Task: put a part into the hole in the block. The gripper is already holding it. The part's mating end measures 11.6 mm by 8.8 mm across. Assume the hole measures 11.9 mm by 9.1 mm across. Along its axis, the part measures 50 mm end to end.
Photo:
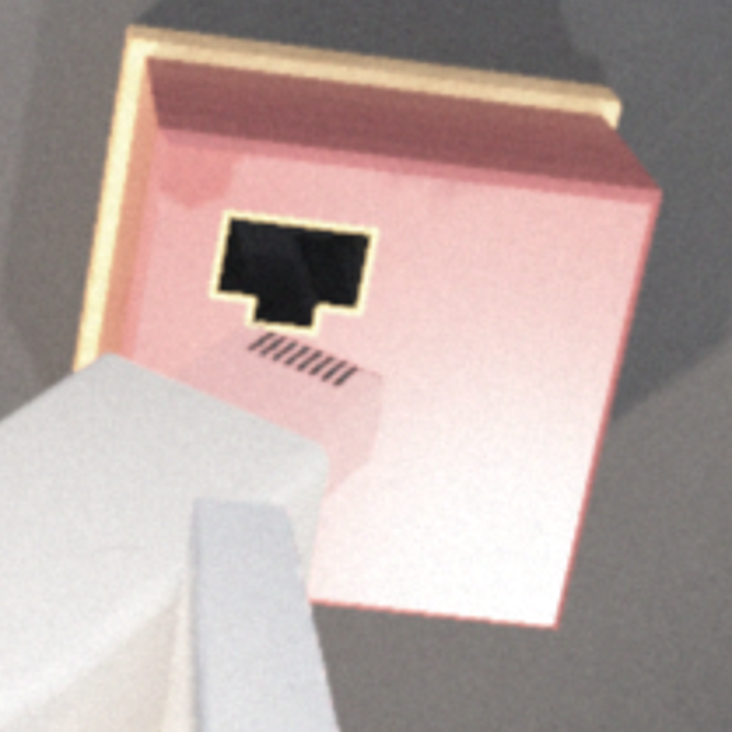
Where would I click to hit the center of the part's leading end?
(311, 386)
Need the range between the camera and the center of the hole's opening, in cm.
18.1 cm
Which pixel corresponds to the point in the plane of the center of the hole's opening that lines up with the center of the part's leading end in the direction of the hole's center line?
(282, 285)
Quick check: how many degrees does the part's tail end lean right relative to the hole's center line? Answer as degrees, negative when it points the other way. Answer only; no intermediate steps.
-35
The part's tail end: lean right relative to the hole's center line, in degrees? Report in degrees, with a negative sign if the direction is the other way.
-35
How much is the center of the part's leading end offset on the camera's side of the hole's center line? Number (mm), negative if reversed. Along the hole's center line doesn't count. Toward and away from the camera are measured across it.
-1.6
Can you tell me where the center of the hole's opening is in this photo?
(293, 263)
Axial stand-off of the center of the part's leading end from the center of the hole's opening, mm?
17.9 mm
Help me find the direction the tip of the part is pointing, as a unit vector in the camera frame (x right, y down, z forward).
[0.55, -0.25, 0.80]
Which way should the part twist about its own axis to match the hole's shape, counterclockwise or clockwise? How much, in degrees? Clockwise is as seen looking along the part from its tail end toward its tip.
clockwise, 1 degree
